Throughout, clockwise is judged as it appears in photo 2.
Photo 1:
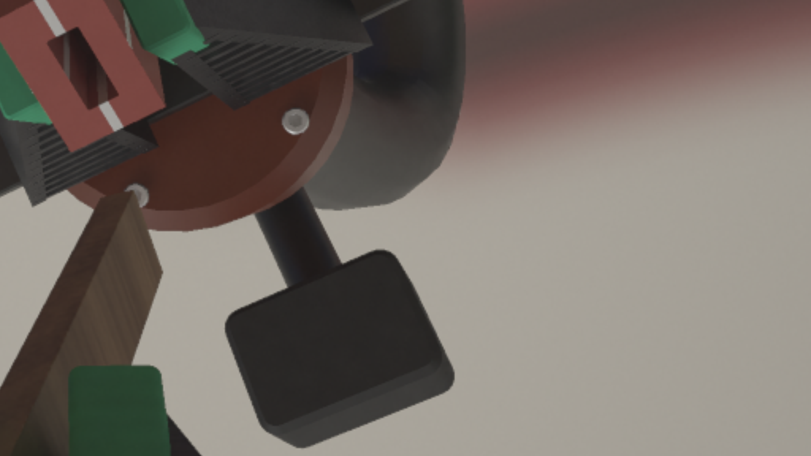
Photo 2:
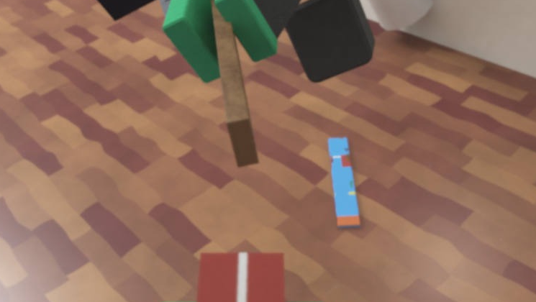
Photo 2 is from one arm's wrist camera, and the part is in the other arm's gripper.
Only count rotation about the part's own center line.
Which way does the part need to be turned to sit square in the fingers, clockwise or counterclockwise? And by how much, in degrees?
Counterclockwise, 19°
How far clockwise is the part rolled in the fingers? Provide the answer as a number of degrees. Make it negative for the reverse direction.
19
